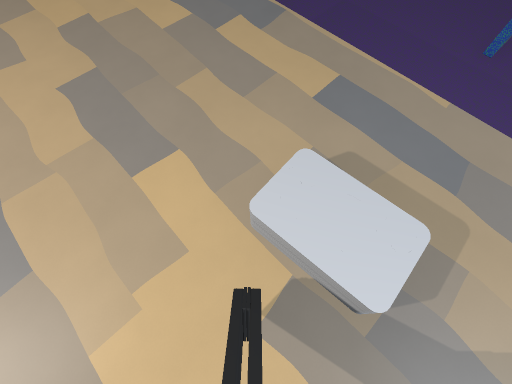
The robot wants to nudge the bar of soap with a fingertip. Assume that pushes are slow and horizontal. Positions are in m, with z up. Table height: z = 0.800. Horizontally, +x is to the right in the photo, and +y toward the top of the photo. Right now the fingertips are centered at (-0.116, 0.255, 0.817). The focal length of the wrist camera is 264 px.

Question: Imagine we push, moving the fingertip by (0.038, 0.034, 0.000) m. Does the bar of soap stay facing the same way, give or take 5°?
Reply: Yes.

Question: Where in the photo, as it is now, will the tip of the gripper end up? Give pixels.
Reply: (314, 239)
